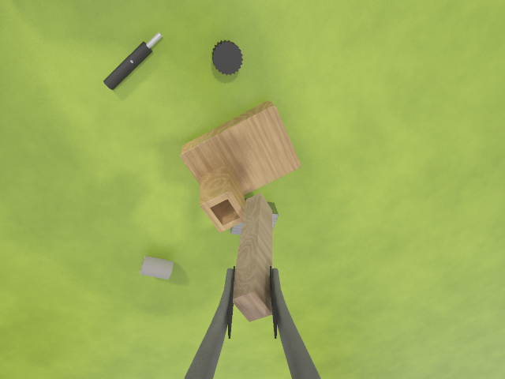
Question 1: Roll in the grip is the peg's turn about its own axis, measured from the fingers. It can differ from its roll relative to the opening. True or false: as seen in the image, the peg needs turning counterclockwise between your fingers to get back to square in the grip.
False
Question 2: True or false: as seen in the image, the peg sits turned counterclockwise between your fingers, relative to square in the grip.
True
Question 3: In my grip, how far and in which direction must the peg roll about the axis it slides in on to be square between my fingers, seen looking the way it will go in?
30° clockwise
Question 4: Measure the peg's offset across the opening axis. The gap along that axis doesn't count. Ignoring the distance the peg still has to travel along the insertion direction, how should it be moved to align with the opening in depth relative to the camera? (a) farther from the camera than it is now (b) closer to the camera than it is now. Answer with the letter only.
a
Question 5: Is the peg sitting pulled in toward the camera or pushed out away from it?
Pulled in toward the camera, 3 mm.
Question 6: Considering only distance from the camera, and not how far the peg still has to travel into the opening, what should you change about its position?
Move it farther from the camera
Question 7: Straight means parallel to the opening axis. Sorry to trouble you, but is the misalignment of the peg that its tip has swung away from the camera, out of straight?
Yes
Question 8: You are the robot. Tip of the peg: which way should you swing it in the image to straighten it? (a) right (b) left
b
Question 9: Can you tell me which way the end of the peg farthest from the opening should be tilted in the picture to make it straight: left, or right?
Right
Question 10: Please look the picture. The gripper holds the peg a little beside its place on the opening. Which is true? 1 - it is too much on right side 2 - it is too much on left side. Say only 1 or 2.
1
